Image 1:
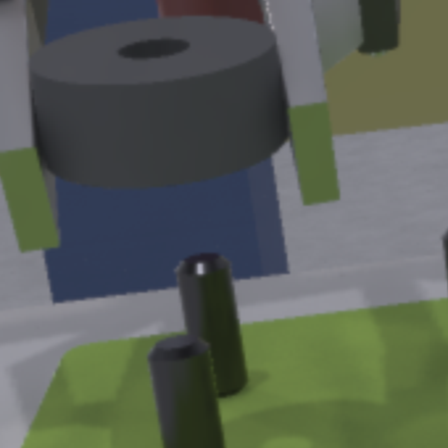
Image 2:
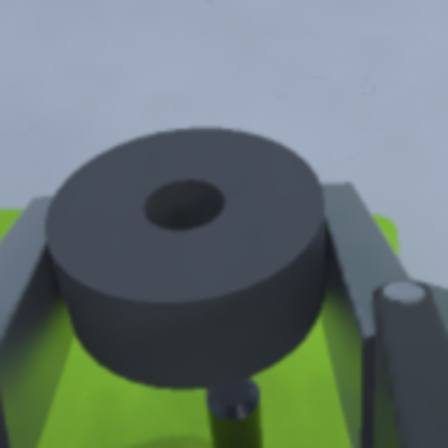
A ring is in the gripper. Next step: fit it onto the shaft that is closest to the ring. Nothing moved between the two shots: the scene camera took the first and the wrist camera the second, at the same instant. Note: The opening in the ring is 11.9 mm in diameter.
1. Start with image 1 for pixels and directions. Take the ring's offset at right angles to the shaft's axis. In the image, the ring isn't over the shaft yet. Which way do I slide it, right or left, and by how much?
Left, 4 mm
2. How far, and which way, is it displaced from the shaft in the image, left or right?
4 mm right
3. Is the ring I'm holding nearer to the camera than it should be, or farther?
It's farther than it should be.
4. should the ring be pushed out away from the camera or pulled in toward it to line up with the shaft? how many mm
pulled in toward the camera, 3 mm
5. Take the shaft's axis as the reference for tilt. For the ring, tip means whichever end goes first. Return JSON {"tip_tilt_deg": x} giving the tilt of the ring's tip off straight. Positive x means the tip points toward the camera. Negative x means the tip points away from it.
{"tip_tilt_deg": -6}
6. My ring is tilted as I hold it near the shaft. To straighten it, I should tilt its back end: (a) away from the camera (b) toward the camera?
a
